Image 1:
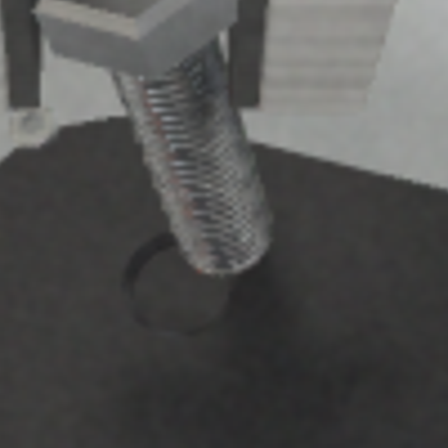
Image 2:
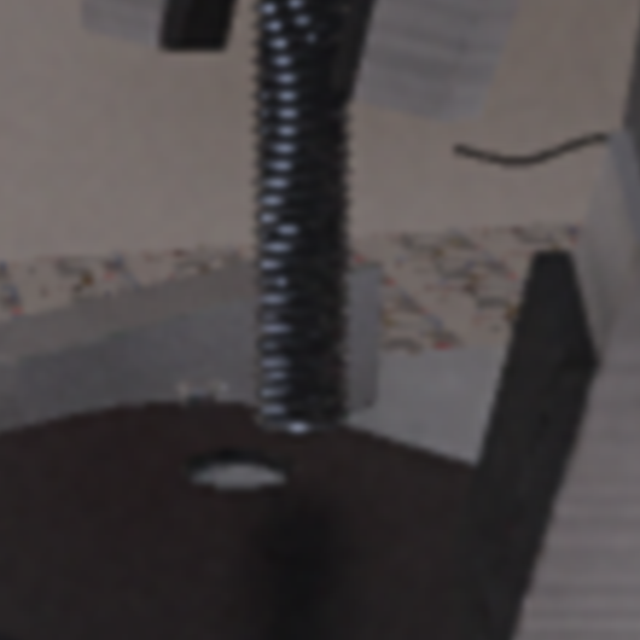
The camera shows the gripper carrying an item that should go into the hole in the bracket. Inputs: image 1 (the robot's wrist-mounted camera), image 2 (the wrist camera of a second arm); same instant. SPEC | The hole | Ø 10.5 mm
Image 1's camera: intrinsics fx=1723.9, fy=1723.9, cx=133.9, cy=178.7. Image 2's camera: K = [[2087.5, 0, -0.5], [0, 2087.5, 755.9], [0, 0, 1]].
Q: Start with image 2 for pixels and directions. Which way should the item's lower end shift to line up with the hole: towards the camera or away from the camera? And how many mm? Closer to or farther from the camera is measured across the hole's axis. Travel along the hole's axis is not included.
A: 0 mm
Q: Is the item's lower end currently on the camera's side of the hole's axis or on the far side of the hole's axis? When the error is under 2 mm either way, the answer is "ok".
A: ok
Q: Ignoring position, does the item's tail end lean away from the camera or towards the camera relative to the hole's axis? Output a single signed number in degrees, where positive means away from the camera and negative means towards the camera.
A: 1
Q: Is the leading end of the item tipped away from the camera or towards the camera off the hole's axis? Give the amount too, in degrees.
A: Towards, 1°
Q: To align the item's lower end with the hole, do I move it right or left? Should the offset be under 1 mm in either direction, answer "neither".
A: Left
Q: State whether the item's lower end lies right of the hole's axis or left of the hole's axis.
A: Right
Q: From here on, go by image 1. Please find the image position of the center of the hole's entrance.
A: (179, 282)
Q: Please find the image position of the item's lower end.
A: (225, 234)
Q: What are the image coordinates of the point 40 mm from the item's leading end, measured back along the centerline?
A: (152, 21)
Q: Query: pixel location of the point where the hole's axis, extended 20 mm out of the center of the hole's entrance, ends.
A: (146, 196)
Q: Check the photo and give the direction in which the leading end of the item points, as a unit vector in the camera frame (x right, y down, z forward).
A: [0.20, 0.47, 0.86]
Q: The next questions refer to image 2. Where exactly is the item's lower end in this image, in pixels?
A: (301, 421)
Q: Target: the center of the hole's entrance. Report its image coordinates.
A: (239, 466)
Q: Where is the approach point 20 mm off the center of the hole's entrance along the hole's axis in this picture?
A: (239, 273)
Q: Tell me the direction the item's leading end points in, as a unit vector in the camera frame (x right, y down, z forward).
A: [0.06, 0.91, 0.42]
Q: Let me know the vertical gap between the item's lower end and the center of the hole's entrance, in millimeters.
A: 5 mm
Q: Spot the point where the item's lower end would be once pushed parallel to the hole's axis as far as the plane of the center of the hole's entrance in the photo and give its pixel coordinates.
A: (300, 466)
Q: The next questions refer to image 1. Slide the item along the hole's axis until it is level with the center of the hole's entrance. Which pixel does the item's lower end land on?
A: (232, 254)
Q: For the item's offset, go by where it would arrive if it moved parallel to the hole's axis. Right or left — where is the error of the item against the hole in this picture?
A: Right
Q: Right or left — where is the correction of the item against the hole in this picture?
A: Left
